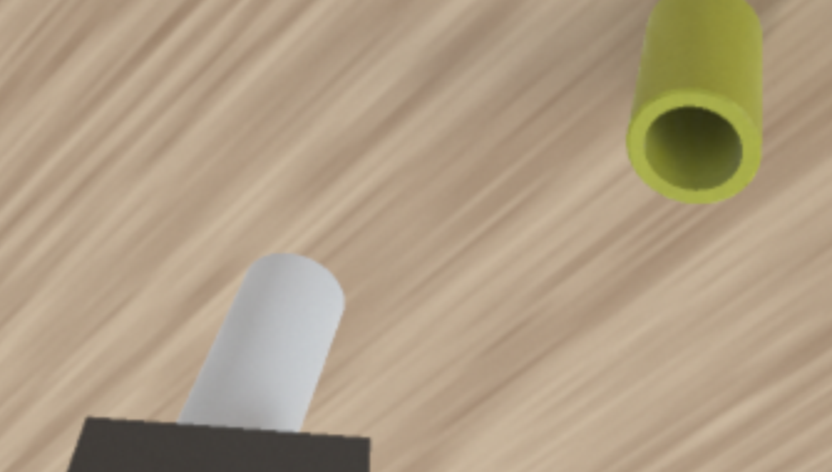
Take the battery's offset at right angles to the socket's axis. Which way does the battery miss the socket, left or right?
left
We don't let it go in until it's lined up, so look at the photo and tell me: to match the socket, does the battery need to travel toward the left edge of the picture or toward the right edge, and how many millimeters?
Toward the right edge, 36.0 mm
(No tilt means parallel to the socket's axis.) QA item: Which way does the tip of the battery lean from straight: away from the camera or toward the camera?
The tip leans 5° toward the camera.
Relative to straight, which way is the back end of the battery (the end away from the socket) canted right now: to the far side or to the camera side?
Far side
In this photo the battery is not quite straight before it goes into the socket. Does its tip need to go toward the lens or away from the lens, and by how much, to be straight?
Away from the lens, 5°
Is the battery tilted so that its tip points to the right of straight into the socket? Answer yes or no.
no
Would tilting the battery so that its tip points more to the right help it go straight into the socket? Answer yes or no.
yes
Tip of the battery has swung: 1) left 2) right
1
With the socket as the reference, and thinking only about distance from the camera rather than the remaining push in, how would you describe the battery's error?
Further from the camera than the target
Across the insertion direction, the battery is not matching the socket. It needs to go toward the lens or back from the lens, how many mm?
Toward the lens, 11.8 mm.
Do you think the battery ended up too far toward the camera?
No
